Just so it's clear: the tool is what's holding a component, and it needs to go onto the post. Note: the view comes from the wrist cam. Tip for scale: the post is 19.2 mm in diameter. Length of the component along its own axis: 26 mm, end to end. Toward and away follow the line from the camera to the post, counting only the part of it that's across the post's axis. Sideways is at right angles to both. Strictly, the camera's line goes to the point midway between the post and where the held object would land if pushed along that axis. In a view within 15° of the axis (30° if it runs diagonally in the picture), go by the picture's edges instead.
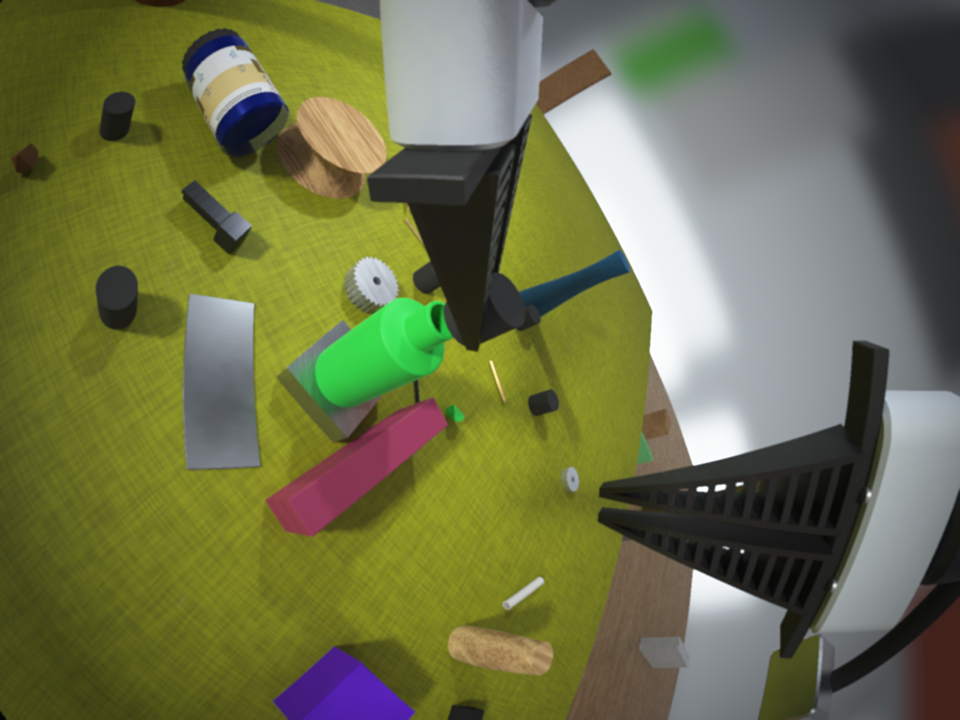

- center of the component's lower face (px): (463, 321)
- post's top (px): (443, 319)
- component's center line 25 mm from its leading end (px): (506, 299)
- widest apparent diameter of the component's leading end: 54 px
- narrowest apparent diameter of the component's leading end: 32 px
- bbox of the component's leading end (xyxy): [443, 297, 481, 347]
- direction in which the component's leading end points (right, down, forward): [-0.75, 0.31, 0.58]
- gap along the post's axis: 6.9 mm
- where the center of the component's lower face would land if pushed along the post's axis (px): (452, 327)

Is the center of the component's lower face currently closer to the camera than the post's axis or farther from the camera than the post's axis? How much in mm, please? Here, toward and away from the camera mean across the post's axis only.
farther, 3.1 mm

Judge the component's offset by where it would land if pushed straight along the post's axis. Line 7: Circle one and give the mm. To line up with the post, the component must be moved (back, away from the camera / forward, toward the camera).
Forward, toward the camera, 3.1 mm

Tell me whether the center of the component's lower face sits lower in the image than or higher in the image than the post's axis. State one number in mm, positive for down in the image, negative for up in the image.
5.1
